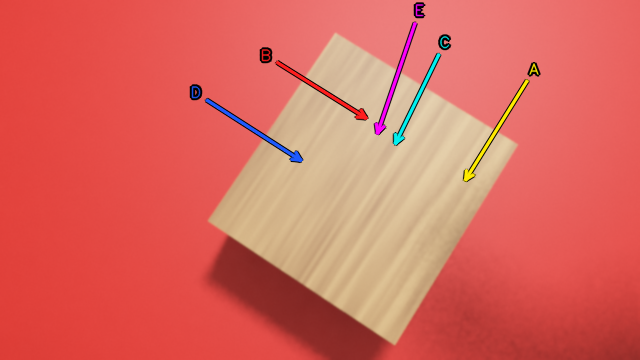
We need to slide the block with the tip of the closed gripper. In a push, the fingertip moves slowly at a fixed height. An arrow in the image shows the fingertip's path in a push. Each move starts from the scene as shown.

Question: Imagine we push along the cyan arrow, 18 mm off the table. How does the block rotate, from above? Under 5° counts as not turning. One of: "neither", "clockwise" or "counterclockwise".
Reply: neither

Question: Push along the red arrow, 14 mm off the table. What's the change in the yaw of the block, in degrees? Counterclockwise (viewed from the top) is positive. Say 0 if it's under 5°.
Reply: -29

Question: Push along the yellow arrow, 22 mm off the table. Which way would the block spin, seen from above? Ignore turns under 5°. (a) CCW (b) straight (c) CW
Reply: c
